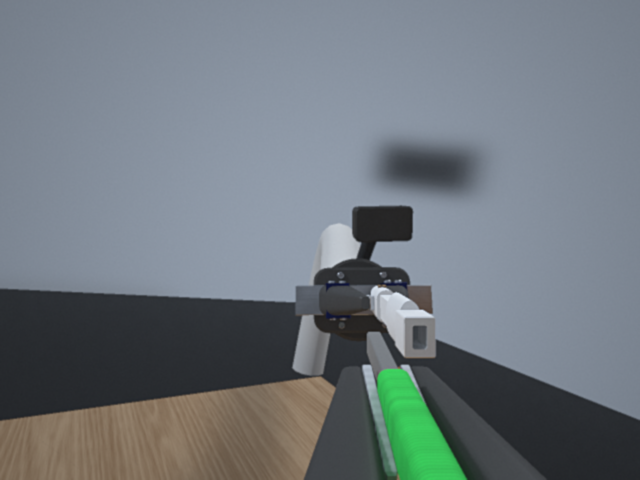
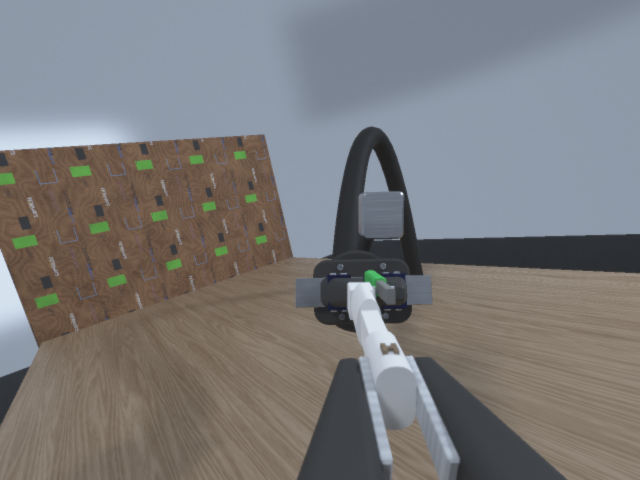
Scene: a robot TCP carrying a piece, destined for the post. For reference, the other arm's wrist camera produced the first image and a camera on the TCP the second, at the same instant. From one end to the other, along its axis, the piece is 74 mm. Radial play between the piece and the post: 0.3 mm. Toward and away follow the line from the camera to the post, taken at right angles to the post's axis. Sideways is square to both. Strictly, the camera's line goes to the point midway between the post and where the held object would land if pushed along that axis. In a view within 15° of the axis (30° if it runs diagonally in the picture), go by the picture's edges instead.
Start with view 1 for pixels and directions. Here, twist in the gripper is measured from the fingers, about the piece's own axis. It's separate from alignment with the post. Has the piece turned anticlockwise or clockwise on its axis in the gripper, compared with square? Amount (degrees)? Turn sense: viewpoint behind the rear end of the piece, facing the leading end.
0°
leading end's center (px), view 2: (358, 296)
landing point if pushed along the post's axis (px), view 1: (421, 339)
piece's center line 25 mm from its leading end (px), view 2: (366, 316)
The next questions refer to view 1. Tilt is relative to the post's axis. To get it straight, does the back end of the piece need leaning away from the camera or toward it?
Toward the camera
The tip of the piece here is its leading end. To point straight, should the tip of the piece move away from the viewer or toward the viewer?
away
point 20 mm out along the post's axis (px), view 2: (402, 306)
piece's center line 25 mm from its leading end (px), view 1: (400, 320)
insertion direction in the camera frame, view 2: [0.00, -0.04, 1.00]
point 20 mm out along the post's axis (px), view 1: (364, 321)
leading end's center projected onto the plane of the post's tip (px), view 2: (358, 295)
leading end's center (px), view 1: (419, 337)
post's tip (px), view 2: (390, 296)
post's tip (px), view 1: (373, 342)
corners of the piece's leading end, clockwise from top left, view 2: (347, 282), (370, 282), (369, 309), (347, 310)
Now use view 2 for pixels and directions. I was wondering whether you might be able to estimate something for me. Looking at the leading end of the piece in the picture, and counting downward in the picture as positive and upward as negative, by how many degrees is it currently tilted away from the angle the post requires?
-7°
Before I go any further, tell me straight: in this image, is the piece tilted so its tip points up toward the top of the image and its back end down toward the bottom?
Yes
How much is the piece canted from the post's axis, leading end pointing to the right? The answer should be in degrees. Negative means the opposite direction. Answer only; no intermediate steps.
1
